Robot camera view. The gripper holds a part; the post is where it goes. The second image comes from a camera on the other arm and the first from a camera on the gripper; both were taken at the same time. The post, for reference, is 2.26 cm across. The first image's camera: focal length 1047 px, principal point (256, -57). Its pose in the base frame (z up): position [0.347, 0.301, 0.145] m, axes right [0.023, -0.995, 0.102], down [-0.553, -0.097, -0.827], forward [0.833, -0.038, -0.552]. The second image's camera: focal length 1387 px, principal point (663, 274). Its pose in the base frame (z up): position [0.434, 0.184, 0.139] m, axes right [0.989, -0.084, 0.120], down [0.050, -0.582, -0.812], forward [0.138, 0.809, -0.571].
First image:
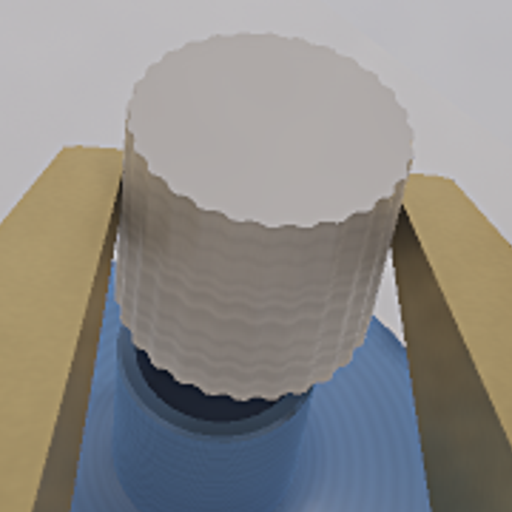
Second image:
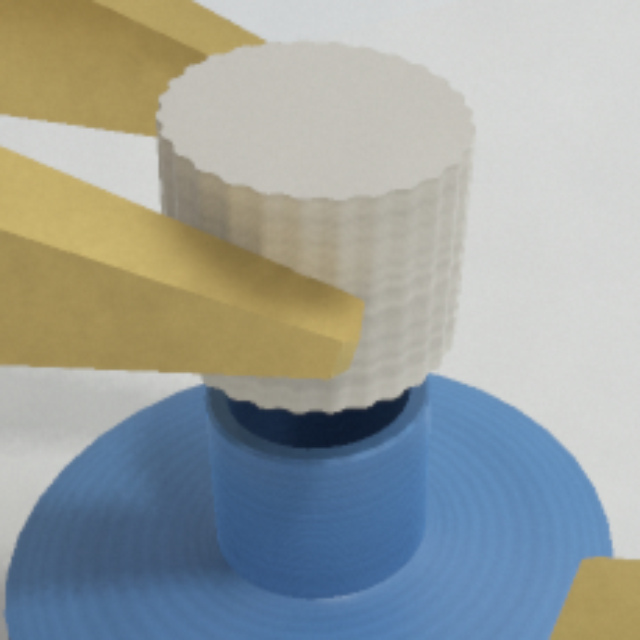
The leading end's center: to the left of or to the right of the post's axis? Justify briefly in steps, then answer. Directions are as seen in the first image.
Leading end at (244, 285), post at (218, 344)
Gap along the axis ≈ 10.3 mm
Pushed straight on, it lands at (235, 345)
Its miss has a component of 16.4 px right
Scale that way ≈ 8.98 px/mm
Offset = 16.4 / 8.98 = 1.8 mm
Answer: Right
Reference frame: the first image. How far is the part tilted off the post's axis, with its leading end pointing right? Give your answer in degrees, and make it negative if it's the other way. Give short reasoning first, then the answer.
Leading end at (244, 285)
20 mm back along its center line: (267, 143)
If it were straight, that would be at (264, 149)
The difference has a component of 2.6 px right
At about 10.45 px/mm, that's 2.6 / 10.45 = 0.2 mm
Its tail end leans asin(0.2 / 20) = 1° that way, so its leading end points left
Answer: -1
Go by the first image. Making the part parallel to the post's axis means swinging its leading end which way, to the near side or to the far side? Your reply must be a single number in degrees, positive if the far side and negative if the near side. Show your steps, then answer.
If it were straight, the part would be seen about 38° from end-on
It's seen about 41° from end-on
Its tail end leans 41 - 38 = 3° to the far side, so its leading end points to the near side
Answer: 3
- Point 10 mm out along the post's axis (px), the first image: (226, 286)
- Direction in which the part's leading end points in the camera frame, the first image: [-0.12, 0.85, 0.52]
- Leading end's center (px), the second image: (315, 318)
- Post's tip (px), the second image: (319, 387)
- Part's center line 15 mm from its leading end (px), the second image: (318, 190)
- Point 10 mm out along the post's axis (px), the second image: (317, 310)
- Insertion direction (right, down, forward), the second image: [-0.12, 0.81, 0.57]
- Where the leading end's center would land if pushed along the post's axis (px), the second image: (317, 398)
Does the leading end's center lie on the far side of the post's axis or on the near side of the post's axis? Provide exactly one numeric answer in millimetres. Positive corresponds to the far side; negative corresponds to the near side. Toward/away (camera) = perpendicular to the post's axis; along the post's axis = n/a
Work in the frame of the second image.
-1.8
